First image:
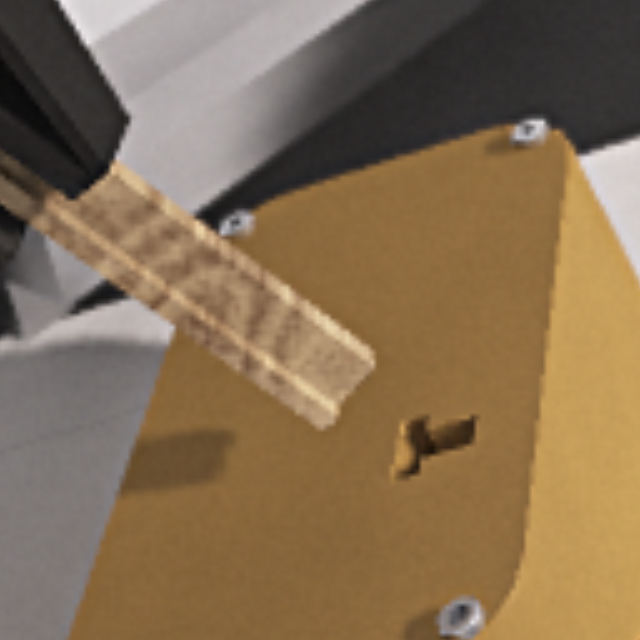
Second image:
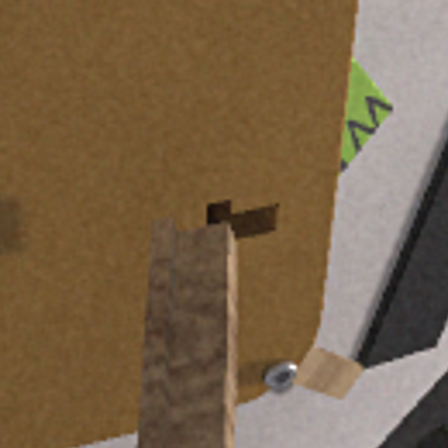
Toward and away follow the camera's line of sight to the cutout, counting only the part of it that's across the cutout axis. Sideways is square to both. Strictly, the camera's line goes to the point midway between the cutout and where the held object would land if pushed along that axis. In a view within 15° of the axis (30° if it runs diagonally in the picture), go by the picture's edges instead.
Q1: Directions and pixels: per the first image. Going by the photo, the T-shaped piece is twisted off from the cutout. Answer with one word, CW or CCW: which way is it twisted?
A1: CCW
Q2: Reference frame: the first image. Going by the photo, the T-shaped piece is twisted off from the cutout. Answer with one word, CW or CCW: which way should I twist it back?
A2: CW
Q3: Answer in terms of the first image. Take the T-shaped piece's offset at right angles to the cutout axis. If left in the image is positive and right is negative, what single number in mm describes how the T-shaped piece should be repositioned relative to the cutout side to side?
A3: -4.1 mm
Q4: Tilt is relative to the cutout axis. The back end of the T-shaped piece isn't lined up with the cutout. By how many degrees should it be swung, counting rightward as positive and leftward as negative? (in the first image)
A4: +18.6°
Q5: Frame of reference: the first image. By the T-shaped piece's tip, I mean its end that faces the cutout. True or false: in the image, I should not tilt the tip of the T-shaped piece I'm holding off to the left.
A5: False
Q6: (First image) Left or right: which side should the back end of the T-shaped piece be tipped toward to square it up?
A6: Right
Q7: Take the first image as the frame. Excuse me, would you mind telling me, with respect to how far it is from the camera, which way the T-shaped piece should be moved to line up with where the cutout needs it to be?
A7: Nearer the camera
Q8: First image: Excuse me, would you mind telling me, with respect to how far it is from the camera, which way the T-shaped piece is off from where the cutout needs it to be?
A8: Too far from the camera
